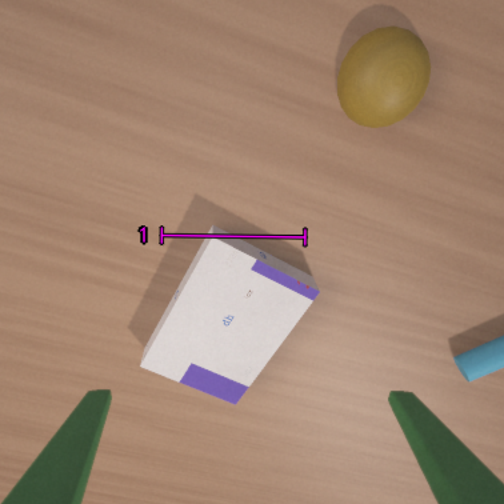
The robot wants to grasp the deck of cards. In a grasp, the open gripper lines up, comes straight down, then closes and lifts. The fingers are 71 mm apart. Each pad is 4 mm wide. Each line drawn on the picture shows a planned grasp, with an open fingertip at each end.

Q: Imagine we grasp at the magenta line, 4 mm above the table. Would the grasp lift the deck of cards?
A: No.
